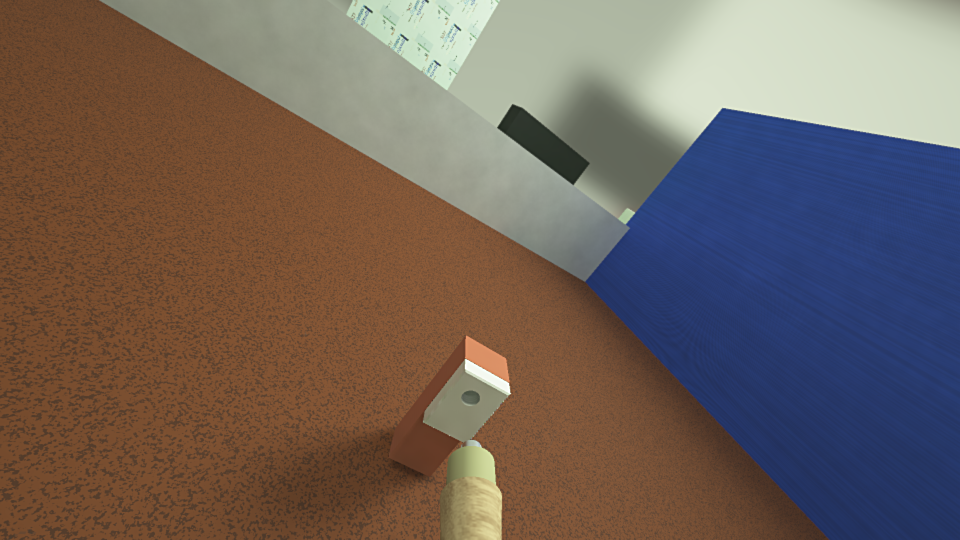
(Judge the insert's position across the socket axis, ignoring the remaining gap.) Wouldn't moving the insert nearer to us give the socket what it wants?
No
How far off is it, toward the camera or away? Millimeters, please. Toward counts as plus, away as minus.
+7 mm
